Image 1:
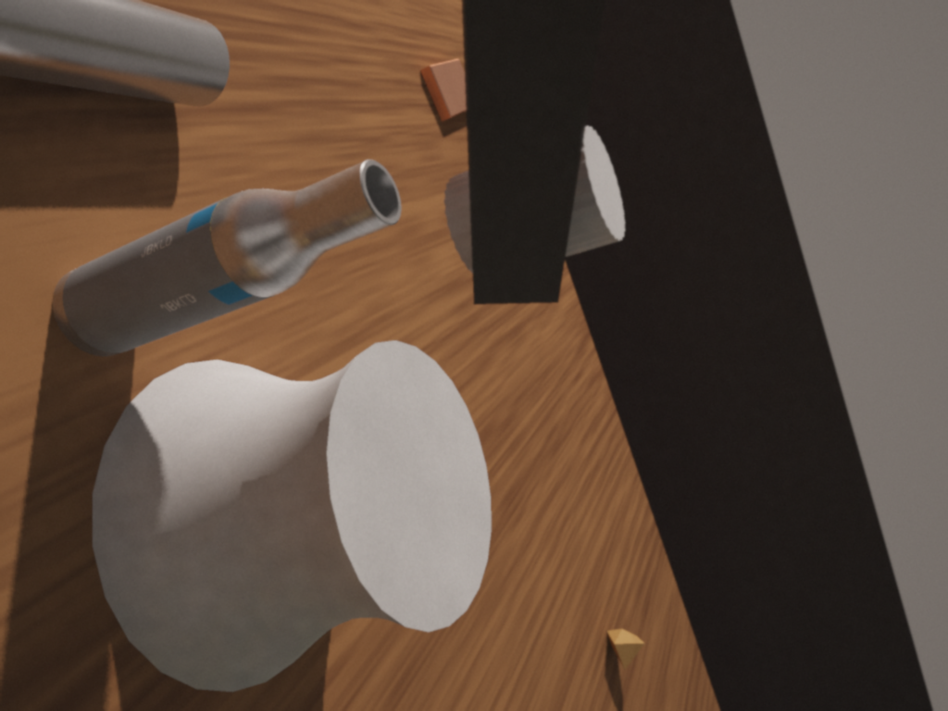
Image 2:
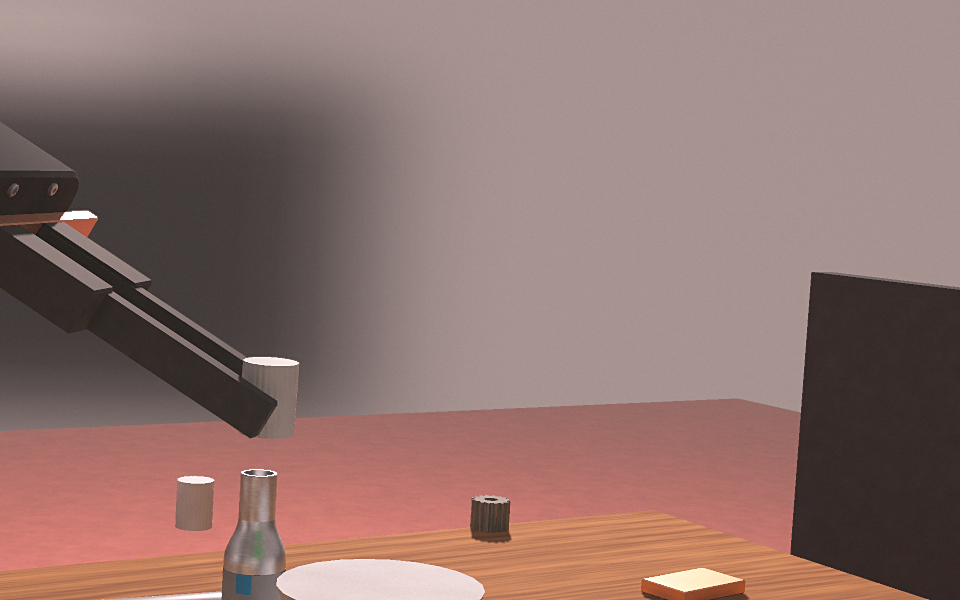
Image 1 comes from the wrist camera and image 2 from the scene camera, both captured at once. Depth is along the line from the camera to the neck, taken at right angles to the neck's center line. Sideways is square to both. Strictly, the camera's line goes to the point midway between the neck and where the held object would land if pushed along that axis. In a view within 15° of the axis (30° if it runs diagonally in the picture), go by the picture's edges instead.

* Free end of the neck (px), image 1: [382, 191]
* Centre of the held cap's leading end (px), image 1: [471, 228]
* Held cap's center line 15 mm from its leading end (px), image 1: [546, 203]
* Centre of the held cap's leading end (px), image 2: [266, 433]
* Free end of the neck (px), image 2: [259, 472]
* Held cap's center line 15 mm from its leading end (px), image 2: [269, 391]
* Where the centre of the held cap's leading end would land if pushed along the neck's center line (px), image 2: [264, 480]
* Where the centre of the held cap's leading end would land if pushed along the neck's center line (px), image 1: [395, 256]

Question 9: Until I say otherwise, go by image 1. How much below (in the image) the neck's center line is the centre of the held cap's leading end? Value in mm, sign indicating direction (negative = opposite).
12.4

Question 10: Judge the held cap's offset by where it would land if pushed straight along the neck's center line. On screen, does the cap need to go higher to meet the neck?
Yes

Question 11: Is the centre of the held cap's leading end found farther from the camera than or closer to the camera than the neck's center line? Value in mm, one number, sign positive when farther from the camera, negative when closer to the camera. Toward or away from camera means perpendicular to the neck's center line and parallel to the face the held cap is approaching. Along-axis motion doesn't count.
-4.7

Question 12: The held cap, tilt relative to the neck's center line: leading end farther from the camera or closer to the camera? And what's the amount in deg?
0°
